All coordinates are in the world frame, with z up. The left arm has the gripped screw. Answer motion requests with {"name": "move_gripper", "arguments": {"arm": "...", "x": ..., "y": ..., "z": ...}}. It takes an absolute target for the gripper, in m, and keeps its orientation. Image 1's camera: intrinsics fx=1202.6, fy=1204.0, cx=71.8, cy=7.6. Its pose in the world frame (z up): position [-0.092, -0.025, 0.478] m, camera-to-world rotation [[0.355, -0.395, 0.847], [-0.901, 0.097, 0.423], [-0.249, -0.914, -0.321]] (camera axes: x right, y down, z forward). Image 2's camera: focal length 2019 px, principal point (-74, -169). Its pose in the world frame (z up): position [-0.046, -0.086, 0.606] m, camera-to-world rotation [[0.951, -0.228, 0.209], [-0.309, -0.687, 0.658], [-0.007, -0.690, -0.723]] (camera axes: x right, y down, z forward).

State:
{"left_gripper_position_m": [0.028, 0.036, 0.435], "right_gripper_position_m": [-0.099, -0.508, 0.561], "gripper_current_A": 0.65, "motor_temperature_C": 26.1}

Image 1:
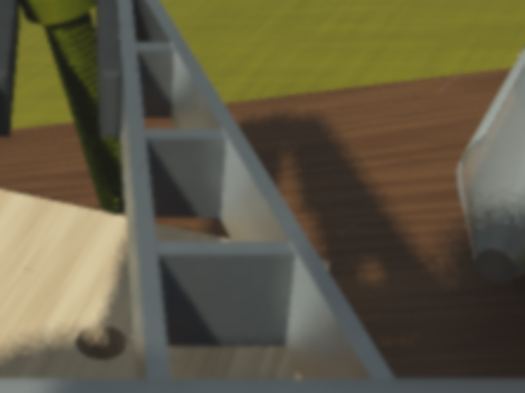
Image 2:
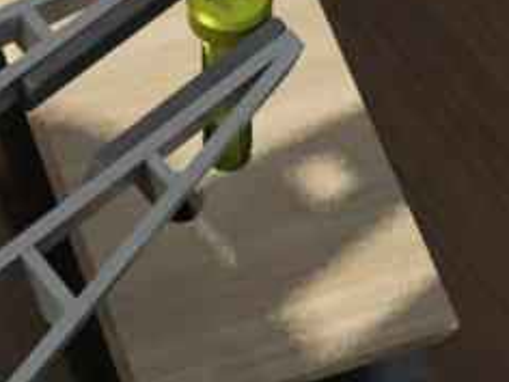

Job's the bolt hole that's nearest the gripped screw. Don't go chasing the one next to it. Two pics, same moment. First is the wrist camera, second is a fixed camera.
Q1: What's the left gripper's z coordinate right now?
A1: 0.435
